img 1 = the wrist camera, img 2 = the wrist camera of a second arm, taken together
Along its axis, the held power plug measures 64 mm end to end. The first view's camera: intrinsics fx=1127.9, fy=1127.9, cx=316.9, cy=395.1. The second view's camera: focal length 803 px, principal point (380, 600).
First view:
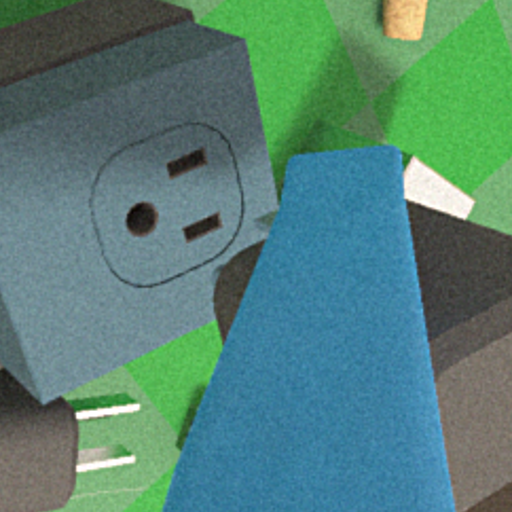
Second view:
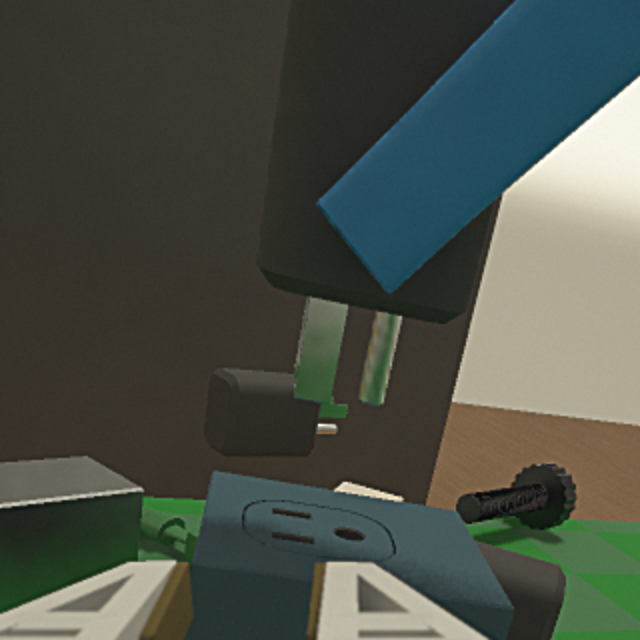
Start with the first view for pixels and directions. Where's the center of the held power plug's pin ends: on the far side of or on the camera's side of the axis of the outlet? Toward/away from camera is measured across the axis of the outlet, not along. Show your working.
The first view: leading end at (252, 263), outlet at (170, 206)
The second view: leading end at (338, 396), outlet at (319, 529)
Let g be the gap along the axis, d the offset away from the first view's camera, and s the offset downward in the first view
s ≈ 1.4 mm
In the first view it looks 15.8 mm out along the axis: 0.54 g + 0.84 d - 0.01 s = 15.8
In the second view it looks 24.3 mm out along the axis: 0.94 g + 0.24 d + 0.26 s = 24.3
Solving: g = 24.7 mm, d = 2.9 mm
=> Far side

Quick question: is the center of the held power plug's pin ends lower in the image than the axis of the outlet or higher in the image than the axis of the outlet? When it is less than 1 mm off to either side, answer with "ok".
Lower

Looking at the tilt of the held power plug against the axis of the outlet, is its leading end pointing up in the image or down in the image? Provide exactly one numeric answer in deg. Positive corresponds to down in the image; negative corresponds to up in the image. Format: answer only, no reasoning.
+2

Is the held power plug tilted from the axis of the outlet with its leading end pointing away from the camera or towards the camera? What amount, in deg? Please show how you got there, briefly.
Leading end at (252, 263)
50 mm back along its center line: (452, 362)
If it were straight, that would be at (454, 381)
The difference has a component of 10.3 px towards the camera
At about 4.98 px/mm, that's 10.3 / 4.98 = 2.1 mm
Its tail end leans asin(2.1 / 50) = 2° that way, so its leading end points away from the camera
=> 2 degrees away
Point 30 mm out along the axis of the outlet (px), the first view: (261, 258)
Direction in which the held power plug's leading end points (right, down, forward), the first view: [-0.57, -0.35, 0.75]
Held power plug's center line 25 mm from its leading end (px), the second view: (366, 250)
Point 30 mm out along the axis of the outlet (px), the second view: (349, 372)
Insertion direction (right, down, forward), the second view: [-0.21, 0.88, 0.42]
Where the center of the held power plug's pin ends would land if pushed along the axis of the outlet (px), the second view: (314, 523)
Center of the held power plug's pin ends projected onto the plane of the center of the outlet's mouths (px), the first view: (178, 220)
